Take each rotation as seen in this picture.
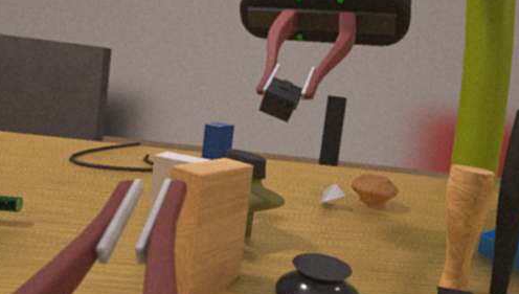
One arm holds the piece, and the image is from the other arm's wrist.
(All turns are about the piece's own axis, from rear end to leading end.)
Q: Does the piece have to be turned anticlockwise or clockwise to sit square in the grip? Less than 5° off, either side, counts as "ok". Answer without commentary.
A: Anticlockwise
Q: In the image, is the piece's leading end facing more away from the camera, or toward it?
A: Toward
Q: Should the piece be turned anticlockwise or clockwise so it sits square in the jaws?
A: Anticlockwise
